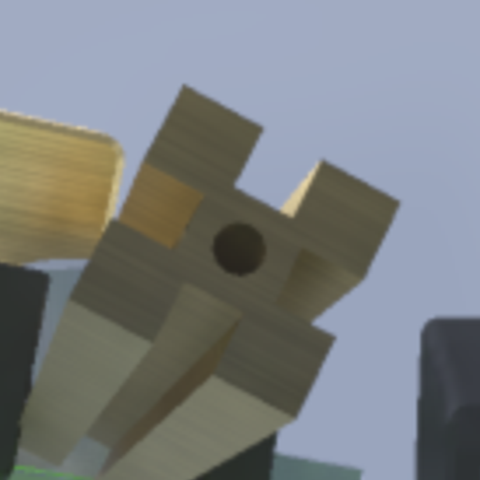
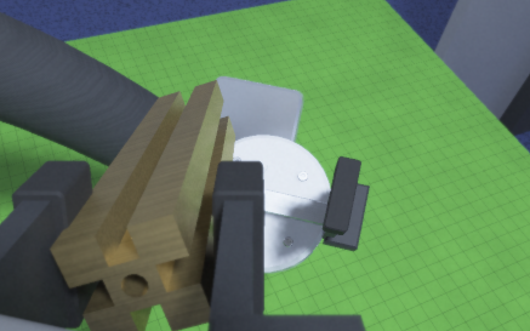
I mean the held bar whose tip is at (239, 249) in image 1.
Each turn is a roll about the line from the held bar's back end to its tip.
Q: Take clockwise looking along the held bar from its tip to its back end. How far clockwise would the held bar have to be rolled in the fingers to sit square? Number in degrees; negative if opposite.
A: -17
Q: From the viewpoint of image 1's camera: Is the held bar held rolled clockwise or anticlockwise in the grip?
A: Clockwise
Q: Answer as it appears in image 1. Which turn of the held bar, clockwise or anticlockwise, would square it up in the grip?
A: Anticlockwise
